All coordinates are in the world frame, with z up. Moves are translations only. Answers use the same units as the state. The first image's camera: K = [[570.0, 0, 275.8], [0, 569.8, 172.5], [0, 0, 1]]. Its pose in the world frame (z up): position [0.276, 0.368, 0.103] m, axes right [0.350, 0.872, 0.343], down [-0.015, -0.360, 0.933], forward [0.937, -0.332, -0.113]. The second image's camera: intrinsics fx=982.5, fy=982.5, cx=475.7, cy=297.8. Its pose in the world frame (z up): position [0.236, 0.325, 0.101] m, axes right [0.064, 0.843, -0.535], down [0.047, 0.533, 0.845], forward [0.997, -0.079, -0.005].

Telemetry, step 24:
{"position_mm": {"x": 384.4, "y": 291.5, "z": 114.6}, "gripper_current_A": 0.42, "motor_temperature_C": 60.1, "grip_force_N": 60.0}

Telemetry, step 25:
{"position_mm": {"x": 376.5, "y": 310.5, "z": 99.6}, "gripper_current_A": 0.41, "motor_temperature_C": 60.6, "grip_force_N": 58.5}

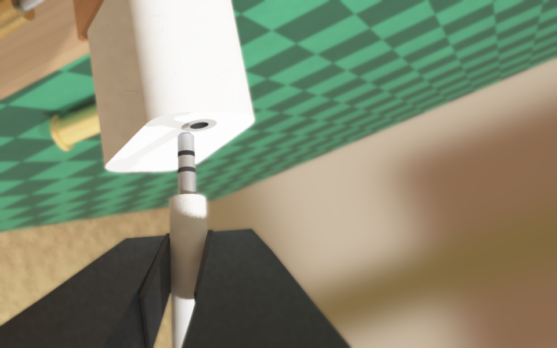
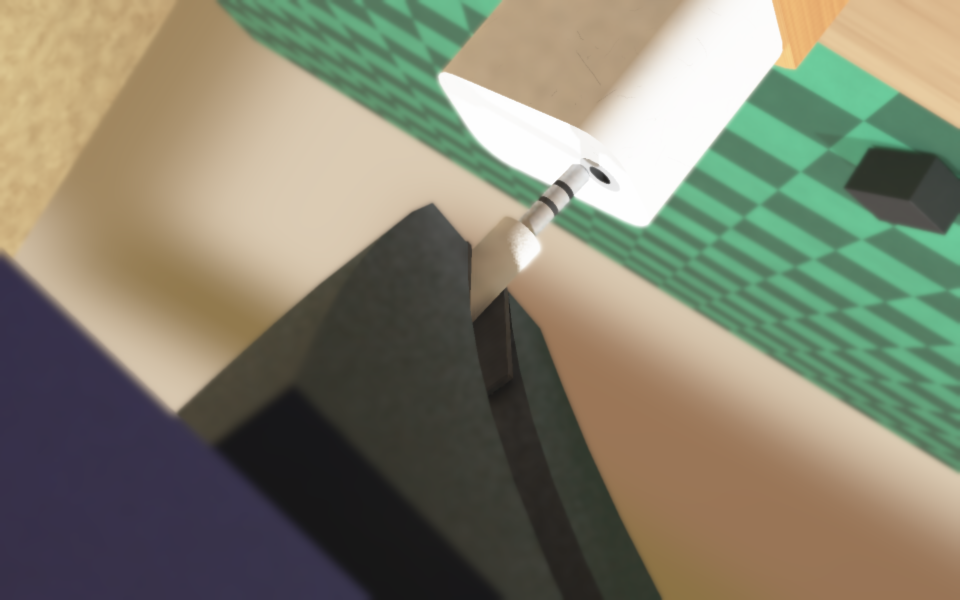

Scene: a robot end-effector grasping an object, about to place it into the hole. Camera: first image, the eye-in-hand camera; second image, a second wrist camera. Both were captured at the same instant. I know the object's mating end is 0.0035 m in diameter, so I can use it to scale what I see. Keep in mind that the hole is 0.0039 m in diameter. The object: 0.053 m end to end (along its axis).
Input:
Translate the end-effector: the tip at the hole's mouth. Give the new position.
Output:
{"x": 378.8, "y": 313.0, "z": 98.5}
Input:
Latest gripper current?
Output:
0.41 A
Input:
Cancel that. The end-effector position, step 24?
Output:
{"x": 384.4, "y": 291.5, "z": 114.6}
